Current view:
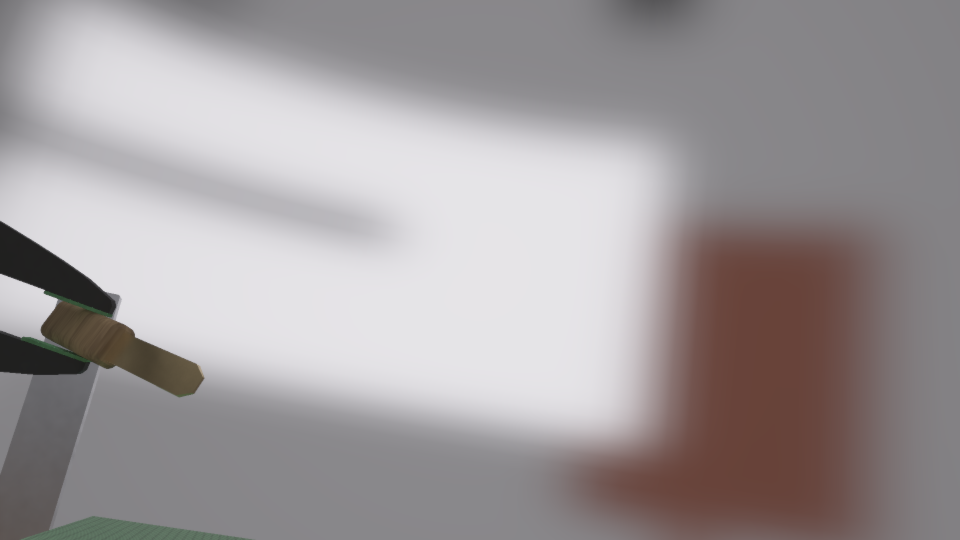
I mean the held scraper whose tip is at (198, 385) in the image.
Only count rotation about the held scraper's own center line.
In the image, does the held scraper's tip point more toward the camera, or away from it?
toward
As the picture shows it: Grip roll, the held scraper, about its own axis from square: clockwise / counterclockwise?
clockwise
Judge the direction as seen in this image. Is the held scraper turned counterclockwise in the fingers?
no
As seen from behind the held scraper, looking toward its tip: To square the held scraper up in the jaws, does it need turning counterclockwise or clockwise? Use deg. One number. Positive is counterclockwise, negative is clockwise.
-13
